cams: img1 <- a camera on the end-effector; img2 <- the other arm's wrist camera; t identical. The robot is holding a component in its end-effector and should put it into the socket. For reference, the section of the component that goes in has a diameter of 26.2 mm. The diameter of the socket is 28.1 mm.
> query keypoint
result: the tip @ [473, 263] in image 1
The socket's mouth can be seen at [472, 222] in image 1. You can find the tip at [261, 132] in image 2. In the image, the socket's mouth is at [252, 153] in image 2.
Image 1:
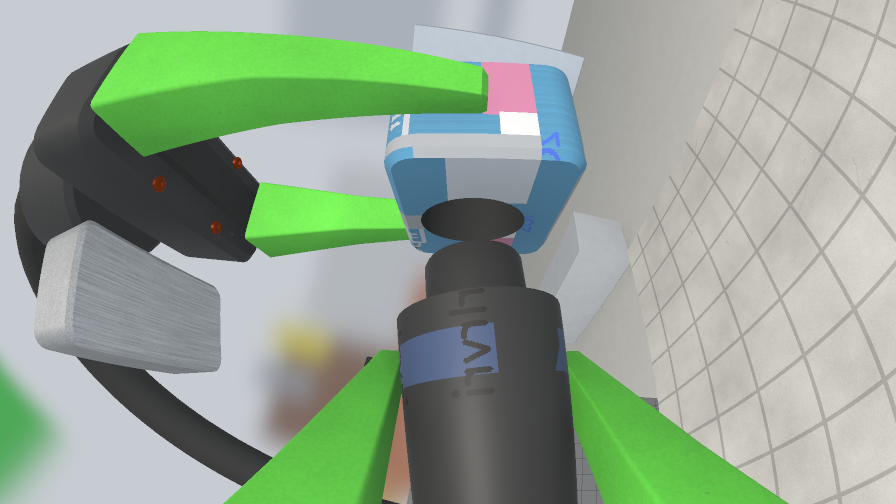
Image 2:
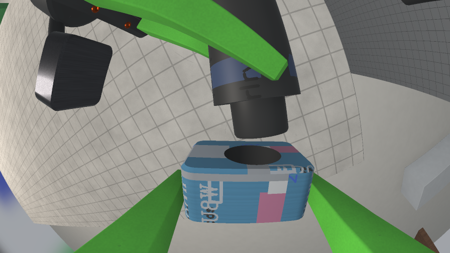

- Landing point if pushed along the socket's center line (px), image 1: [473, 228]

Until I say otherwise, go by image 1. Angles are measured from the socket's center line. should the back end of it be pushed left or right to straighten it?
left

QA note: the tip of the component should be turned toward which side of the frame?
Right

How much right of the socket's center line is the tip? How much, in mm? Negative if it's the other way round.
0.1
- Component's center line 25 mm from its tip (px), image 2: [254, 80]

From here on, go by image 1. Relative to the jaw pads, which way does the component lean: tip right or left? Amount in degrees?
5 degrees left
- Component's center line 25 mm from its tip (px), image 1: [482, 354]
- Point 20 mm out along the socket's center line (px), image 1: [472, 294]
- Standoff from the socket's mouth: 10.5 mm

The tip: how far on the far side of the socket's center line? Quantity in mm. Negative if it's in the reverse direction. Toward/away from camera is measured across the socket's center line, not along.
3.9

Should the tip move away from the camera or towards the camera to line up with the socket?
Towards
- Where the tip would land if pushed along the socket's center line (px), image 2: [260, 153]

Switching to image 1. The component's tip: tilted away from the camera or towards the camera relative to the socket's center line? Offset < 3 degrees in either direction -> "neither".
Away

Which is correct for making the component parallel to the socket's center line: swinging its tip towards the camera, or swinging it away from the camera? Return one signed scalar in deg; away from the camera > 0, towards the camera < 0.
-9

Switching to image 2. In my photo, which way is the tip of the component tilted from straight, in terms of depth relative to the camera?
Toward the camera
